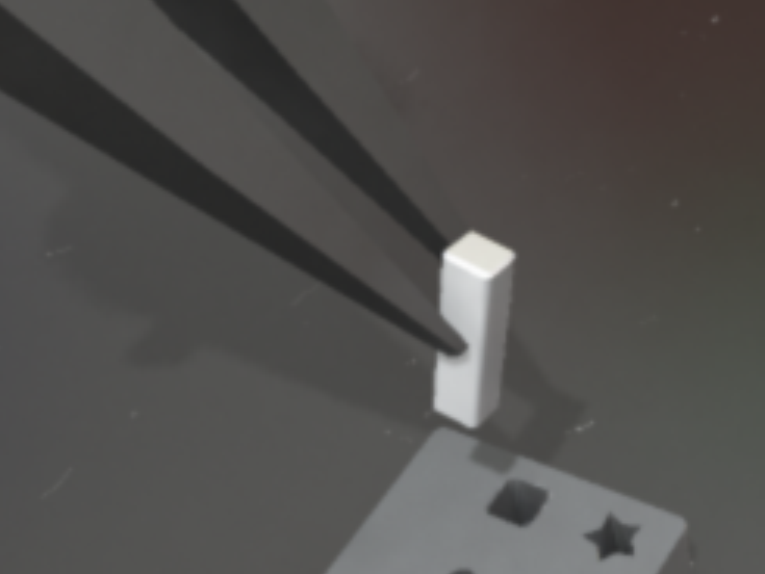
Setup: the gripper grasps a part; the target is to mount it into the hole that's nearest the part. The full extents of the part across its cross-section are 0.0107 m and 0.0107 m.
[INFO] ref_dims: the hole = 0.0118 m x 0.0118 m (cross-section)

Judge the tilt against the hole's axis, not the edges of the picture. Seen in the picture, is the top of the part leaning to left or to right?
right
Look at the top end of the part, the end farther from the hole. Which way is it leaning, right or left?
Right
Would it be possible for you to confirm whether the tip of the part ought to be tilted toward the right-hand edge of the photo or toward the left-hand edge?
It ought to be tilted toward the right-hand edge.
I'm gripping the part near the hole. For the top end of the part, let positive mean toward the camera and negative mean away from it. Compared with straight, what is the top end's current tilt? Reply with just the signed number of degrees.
-3
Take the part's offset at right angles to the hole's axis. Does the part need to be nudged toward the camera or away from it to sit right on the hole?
Toward it
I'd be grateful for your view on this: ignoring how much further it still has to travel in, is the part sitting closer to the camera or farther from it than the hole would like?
farther
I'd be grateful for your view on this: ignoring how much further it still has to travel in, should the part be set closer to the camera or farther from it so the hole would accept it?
closer
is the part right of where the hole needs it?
no
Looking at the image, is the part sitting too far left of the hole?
Yes
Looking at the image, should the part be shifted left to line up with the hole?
No
